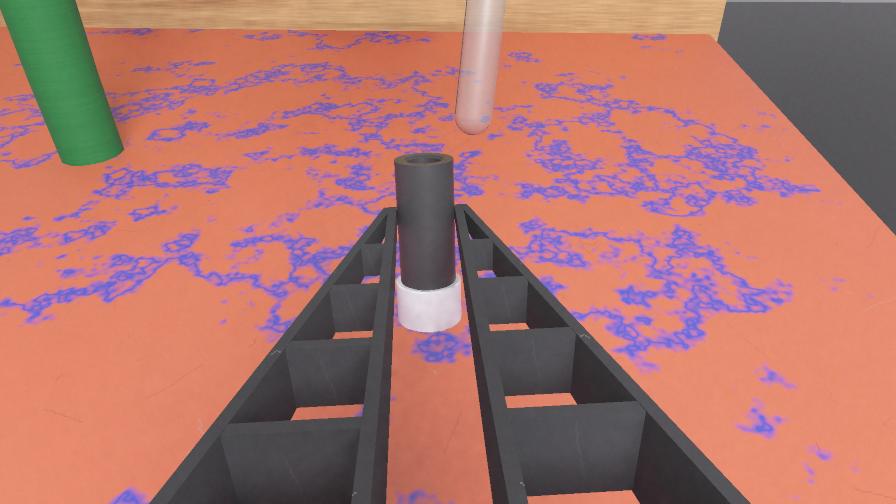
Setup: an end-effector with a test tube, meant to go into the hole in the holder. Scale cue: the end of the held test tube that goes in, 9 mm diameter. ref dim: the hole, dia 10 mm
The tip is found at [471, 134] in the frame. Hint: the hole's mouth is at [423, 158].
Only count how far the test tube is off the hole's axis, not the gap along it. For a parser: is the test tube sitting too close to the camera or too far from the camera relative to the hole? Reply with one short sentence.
It is too close to the camera.

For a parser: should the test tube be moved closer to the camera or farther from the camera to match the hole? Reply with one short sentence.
It should be moved farther from the camera.

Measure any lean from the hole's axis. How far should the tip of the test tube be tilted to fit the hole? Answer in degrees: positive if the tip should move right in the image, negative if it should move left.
+7°

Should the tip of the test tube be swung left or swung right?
It should be swung right.

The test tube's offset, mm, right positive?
13 mm

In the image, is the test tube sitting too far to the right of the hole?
Yes

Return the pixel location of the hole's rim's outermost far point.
[424, 155]

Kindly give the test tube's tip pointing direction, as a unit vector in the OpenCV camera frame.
[-0.10, 0.95, 0.30]

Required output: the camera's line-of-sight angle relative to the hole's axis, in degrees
78°

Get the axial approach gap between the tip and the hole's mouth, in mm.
11 mm

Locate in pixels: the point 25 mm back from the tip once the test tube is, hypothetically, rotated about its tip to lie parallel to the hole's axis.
[470, 24]

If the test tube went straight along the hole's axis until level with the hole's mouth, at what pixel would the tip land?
[471, 178]
